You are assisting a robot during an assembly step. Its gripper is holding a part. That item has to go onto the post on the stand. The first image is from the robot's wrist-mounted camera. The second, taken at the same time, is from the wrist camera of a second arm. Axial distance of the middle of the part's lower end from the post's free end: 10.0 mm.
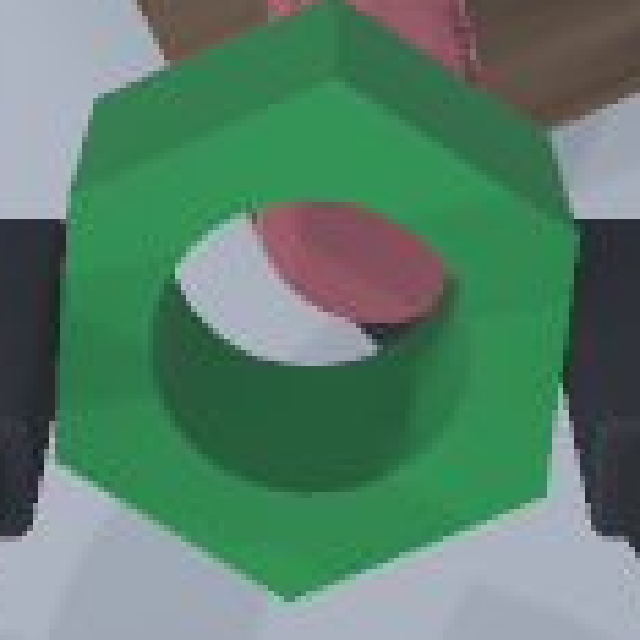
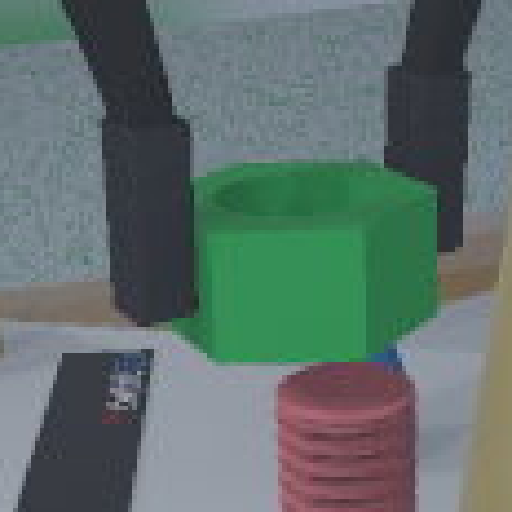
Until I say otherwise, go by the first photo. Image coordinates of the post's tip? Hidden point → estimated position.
(380, 213)
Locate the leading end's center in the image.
(311, 235)
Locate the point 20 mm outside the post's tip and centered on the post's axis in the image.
(389, 337)
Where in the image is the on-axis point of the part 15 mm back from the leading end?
(311, 334)
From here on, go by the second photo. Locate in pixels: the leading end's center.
(298, 319)
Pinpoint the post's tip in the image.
(345, 386)
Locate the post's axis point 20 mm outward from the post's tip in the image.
(340, 244)
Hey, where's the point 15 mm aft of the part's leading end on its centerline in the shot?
(293, 209)
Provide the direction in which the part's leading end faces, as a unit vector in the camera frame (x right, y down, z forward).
[0.05, 0.89, 0.45]
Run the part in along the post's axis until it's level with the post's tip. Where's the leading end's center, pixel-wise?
(301, 389)
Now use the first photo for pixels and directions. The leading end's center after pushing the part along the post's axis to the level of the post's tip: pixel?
(311, 178)
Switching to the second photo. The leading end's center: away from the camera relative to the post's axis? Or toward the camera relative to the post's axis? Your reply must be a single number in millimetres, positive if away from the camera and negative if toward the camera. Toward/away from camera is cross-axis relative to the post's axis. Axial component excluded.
-0.4
